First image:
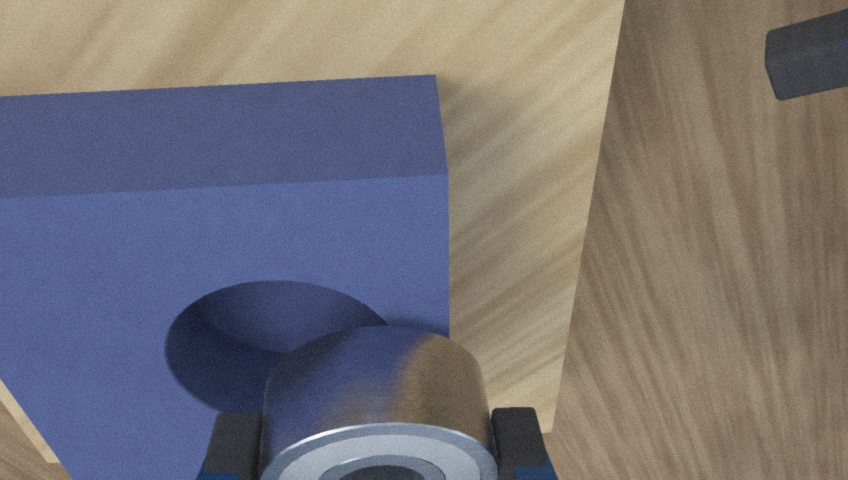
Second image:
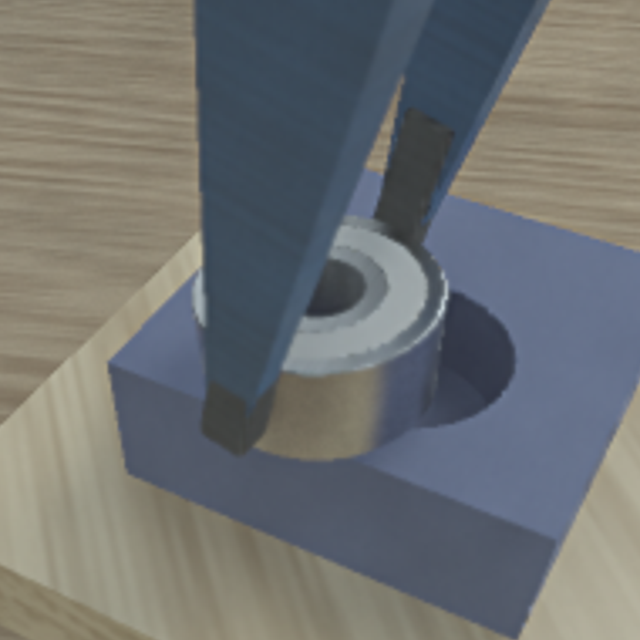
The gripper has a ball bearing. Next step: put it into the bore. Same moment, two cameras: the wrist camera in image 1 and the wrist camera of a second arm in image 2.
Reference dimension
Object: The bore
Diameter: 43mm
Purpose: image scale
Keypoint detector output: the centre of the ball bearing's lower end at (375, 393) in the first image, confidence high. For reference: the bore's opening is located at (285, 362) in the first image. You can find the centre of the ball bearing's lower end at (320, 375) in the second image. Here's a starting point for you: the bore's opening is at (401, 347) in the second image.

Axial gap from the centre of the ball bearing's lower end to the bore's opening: 1.7 mm
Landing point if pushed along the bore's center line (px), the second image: (319, 382)
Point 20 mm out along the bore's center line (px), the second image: (414, 255)
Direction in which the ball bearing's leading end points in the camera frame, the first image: [-0.09, -0.70, 0.71]
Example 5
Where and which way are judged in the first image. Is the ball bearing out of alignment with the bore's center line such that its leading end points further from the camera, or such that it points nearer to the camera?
Nearer
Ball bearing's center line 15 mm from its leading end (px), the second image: (318, 306)
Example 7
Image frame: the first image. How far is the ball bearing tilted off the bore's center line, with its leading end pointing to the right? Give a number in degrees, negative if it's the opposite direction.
-2.6
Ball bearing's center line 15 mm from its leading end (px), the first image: (379, 465)
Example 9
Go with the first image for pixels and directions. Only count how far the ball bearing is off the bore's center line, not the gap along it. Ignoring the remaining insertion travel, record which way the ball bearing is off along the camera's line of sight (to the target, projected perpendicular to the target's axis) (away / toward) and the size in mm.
Away, 6.5 mm
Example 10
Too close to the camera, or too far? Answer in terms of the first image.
Too far.
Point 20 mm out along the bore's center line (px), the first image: (273, 459)
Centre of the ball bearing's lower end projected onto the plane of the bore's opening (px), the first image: (375, 385)
